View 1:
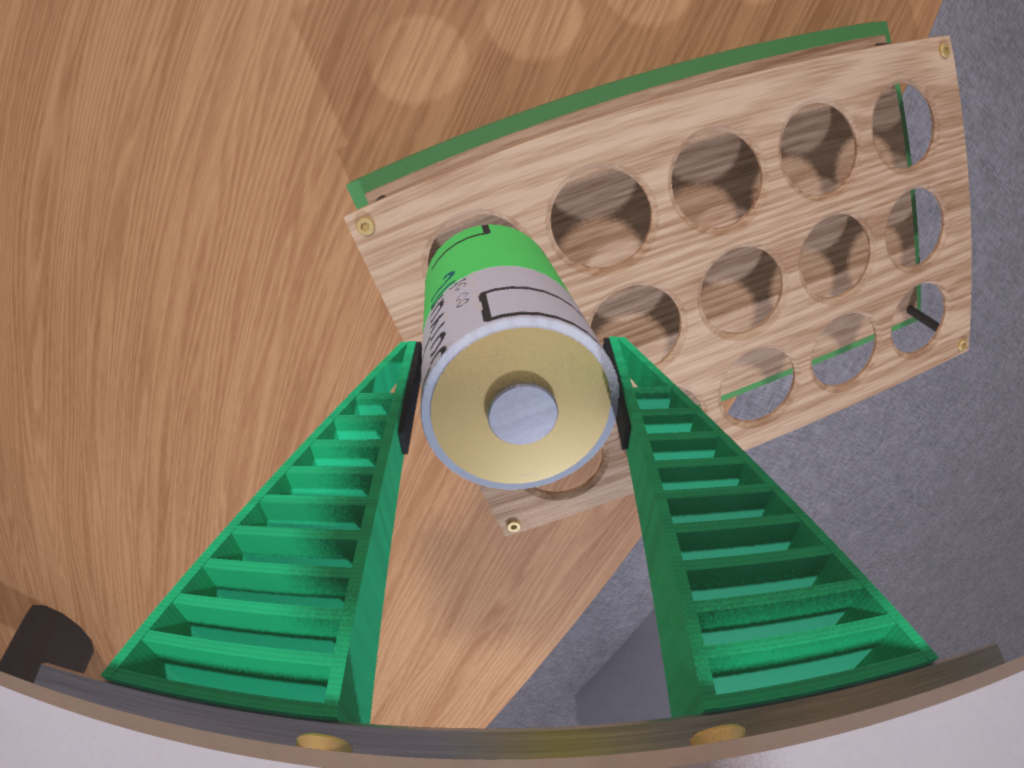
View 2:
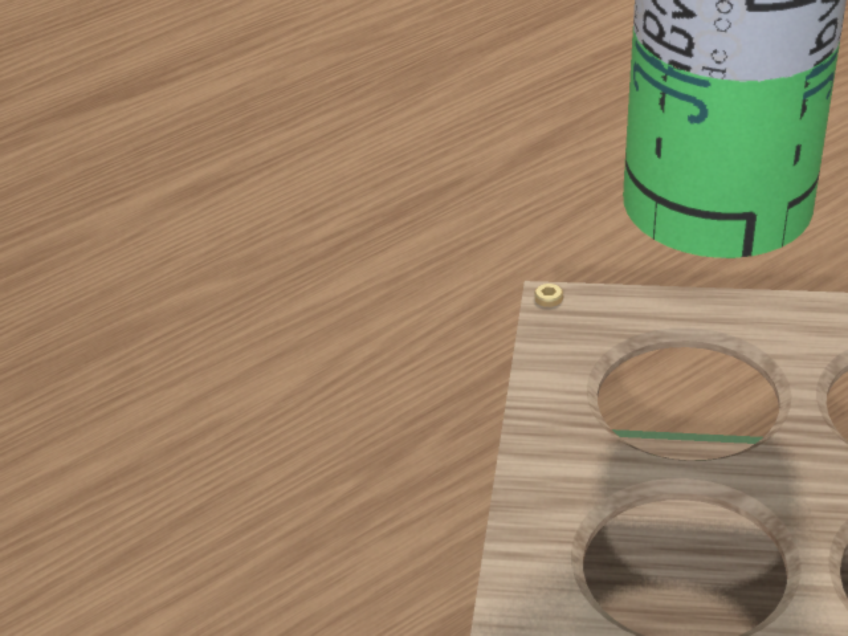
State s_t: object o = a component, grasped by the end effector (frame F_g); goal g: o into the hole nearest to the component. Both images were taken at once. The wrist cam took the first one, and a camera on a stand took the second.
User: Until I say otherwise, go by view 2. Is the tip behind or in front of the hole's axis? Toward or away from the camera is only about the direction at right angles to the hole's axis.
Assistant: Behind

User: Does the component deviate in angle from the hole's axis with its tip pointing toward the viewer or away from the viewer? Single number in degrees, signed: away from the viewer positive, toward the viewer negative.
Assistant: +1
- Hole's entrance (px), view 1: (480, 266)
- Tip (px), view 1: (489, 286)
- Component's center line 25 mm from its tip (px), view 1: (499, 324)
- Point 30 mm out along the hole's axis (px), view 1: (483, 297)
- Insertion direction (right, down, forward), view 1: [-0.08, -0.48, 0.88]
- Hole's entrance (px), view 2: (688, 391)
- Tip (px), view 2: (717, 201)
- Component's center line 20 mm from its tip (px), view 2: (727, 104)
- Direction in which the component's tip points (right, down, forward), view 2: [0.03, 0.76, 0.64]
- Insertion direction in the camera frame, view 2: [0.06, 0.78, 0.62]
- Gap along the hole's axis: 0.0394 m
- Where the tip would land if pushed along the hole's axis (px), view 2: (706, 373)
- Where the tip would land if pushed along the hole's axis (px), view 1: (483, 247)
